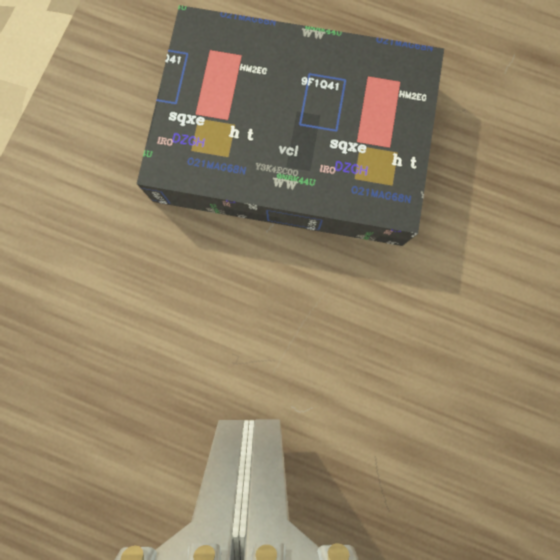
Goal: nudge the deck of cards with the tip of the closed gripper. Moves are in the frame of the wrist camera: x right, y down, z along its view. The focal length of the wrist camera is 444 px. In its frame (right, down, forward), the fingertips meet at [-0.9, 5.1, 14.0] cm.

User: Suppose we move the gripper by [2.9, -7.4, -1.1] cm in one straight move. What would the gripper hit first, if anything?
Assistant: Nothing

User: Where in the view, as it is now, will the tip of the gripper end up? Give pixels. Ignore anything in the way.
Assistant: [347, 200]

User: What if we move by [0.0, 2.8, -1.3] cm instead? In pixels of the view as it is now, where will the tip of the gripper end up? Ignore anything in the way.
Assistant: [247, 556]

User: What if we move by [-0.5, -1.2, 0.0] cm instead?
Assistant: [233, 404]
